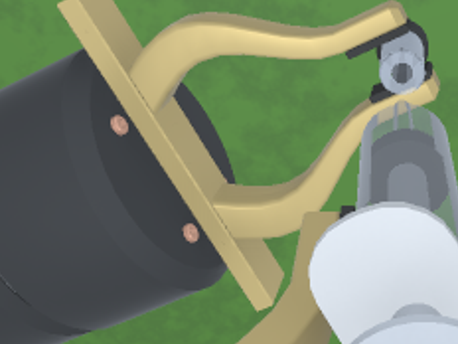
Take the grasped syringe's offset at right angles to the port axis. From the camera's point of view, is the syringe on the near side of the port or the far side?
The far side.
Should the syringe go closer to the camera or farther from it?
Closer
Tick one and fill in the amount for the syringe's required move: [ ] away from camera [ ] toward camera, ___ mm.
Toward camera, 5.6 mm
